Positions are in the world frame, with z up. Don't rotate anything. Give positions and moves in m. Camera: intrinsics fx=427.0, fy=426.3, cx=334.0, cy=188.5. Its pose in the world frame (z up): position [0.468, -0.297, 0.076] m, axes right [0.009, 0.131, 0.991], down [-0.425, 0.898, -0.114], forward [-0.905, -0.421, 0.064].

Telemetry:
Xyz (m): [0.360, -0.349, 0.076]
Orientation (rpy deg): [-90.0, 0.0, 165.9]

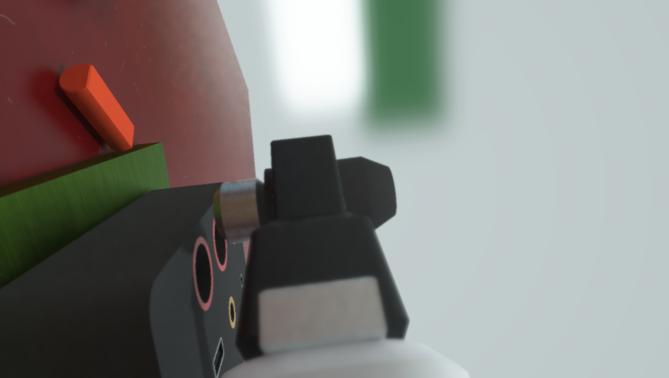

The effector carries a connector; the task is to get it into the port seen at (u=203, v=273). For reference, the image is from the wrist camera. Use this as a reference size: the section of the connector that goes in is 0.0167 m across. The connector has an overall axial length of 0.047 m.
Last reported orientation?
[-90.0, 0.0, 165.9]

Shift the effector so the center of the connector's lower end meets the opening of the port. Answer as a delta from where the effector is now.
[-0.014, 0.012, -0.008]
